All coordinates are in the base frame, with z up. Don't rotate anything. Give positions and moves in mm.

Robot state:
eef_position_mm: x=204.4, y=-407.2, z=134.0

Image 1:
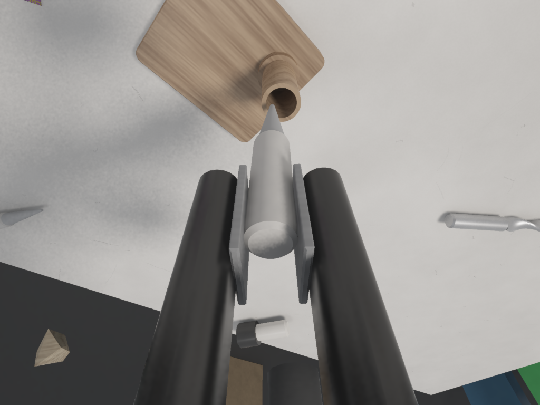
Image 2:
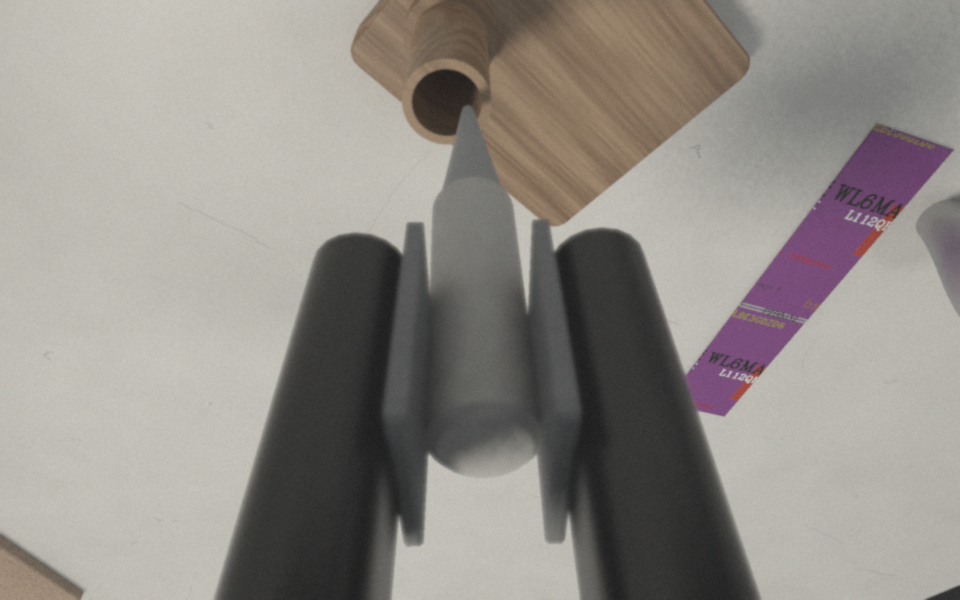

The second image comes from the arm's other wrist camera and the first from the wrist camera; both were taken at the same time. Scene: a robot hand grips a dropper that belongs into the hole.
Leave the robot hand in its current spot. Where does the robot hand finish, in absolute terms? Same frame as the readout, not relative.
x=204.4, y=-407.2, z=134.0
